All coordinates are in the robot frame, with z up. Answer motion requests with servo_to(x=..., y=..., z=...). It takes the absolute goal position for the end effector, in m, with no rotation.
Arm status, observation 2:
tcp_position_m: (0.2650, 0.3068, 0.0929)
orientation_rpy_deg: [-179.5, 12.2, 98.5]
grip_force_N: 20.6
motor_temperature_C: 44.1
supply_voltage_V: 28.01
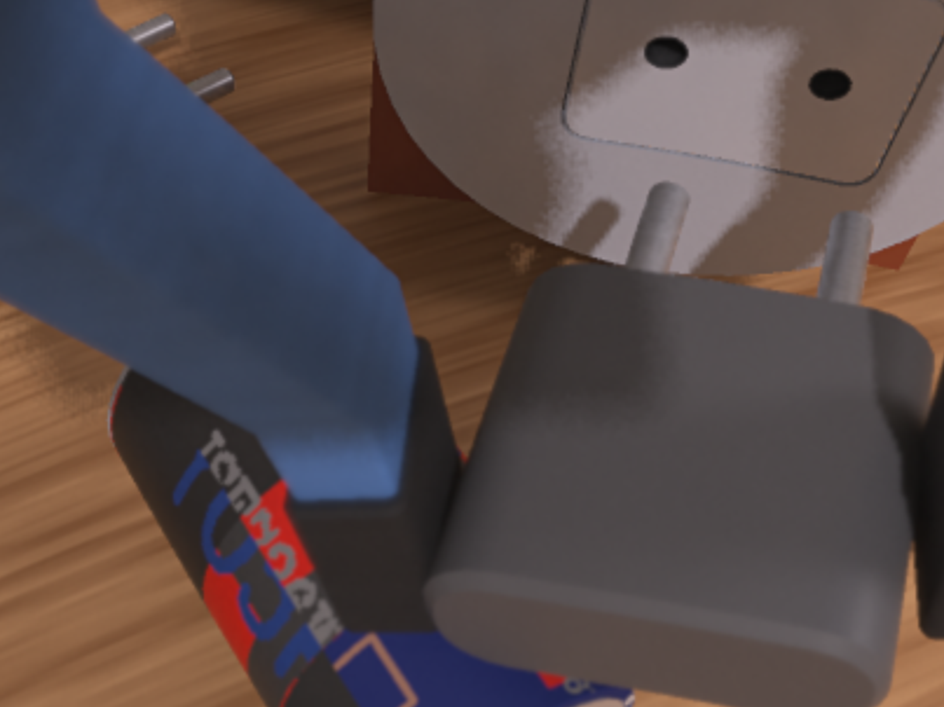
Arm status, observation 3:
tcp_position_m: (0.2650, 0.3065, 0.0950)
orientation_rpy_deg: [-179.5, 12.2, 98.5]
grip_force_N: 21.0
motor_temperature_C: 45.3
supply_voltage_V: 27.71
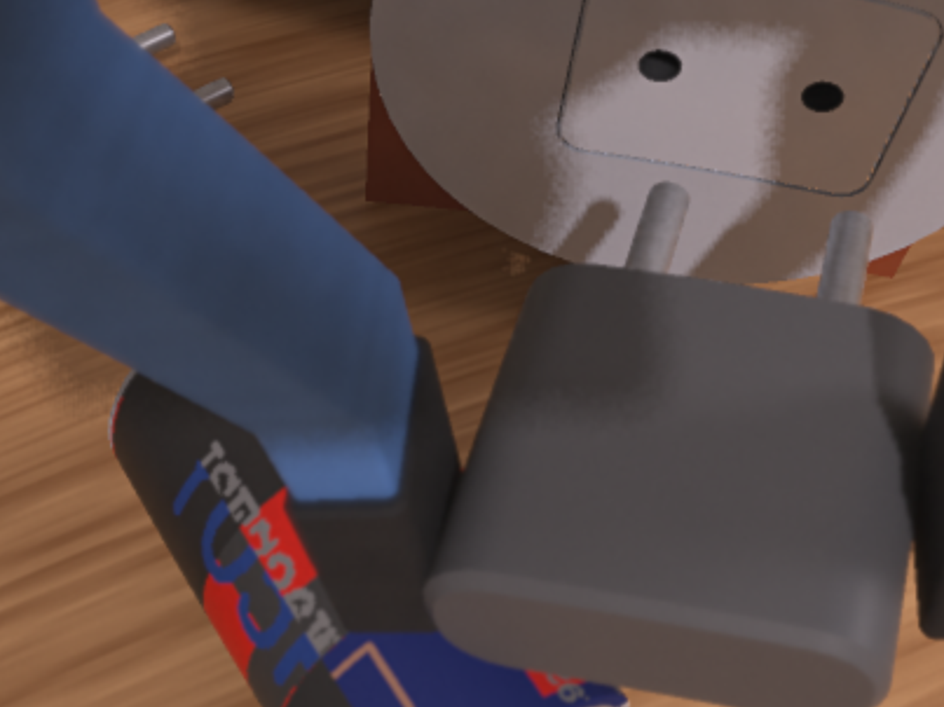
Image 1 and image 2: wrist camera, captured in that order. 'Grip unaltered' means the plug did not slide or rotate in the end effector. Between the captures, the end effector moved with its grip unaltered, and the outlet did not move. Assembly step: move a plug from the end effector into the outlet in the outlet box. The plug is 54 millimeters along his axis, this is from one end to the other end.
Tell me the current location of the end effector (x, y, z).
(0.2650, 0.3065, 0.0950)
